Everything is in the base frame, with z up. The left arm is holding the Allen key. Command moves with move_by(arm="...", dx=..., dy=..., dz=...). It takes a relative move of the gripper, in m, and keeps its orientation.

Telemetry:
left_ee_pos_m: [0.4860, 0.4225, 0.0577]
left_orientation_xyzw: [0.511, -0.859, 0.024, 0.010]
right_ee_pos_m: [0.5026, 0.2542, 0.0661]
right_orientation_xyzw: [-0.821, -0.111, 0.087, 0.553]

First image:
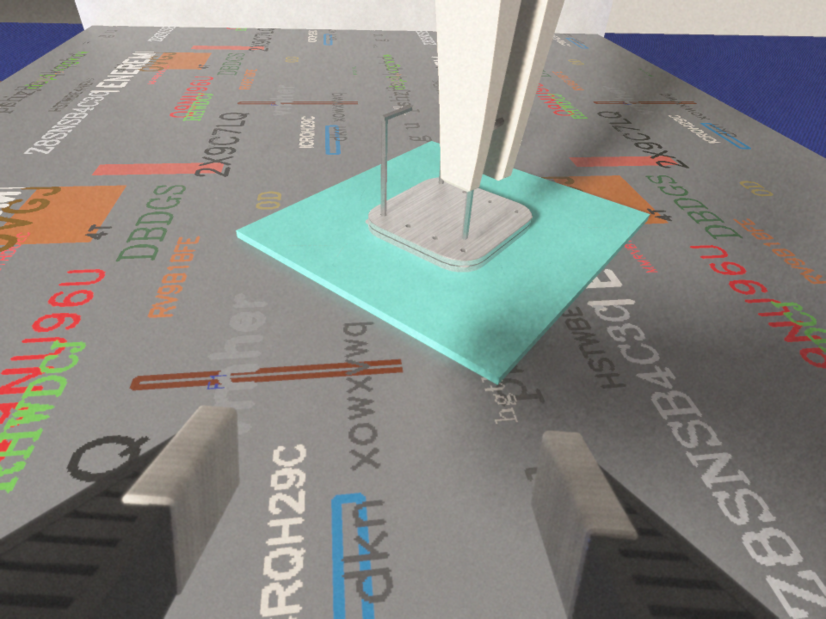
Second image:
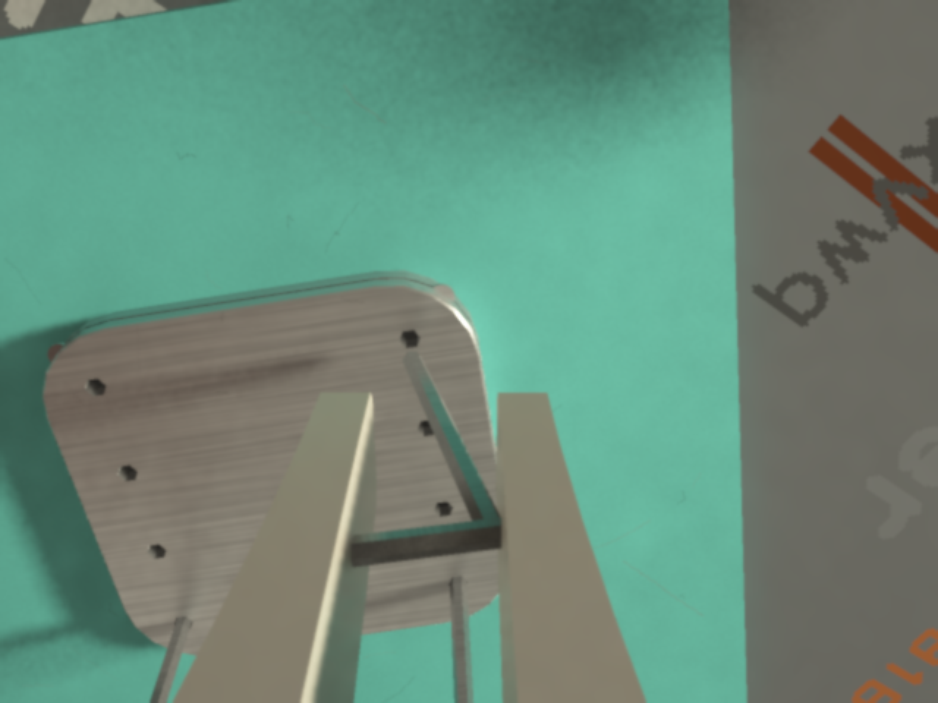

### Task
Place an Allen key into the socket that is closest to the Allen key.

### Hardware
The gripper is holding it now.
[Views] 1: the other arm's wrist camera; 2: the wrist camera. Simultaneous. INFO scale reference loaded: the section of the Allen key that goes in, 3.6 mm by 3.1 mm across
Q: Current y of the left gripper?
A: 0.4225 m

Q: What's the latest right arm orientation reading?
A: [-0.821, -0.111, 0.087, 0.553]

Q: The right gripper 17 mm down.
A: move_by(arm="right", dx=0.0000, dy=0.0000, dz=-0.0170)
